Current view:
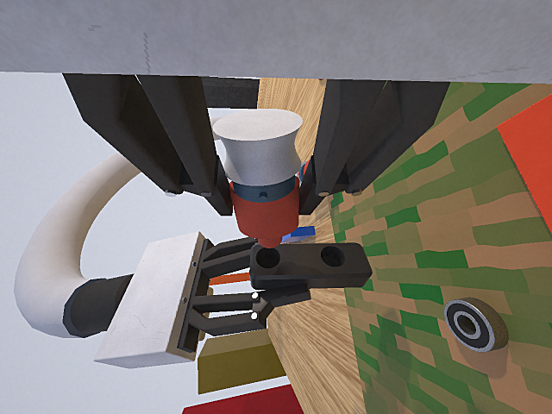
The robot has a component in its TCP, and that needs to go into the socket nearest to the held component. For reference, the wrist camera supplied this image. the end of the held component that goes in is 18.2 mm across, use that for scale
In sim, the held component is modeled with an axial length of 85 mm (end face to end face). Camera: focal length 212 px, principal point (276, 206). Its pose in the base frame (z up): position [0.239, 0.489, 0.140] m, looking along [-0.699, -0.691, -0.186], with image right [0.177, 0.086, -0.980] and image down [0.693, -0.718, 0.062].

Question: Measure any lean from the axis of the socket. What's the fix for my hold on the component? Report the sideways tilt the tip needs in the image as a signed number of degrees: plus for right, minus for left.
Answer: -4.5°
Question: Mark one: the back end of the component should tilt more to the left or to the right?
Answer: right
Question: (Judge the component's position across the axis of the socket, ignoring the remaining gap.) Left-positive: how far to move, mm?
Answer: 1 mm
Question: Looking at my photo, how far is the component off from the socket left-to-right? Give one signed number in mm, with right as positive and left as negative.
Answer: +1 mm
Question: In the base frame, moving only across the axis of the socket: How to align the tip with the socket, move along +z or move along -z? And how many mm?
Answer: +z, 2 mm
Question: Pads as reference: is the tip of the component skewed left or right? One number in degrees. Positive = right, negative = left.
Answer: 4.4
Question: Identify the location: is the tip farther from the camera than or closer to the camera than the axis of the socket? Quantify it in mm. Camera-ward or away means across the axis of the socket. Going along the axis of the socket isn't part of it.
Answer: Farther, 1 mm
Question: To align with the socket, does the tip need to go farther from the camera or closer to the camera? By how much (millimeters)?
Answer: Closer, 1 mm
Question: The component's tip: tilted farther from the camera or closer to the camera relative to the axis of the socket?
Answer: Closer
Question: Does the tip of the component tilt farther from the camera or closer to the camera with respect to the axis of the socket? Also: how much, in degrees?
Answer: Closer, 3.8°
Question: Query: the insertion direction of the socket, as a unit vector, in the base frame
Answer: [0.00, -1.00, -0.06]
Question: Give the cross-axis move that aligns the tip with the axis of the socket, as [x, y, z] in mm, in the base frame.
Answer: [1.0, -0.1, 1.6]
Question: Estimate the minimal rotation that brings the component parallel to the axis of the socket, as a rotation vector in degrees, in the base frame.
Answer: [-4, 0, -5]
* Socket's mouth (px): (268, 257)
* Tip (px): (270, 238)
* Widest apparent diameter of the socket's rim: 25 px
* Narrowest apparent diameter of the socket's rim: 21 px
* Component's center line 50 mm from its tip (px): (264, 182)
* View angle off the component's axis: 41.0°
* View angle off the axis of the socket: 32.1°
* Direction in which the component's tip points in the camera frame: [0.05, 0.76, 0.65]
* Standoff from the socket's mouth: 23 mm
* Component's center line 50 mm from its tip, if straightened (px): (271, 185)
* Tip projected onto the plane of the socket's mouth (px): (269, 255)
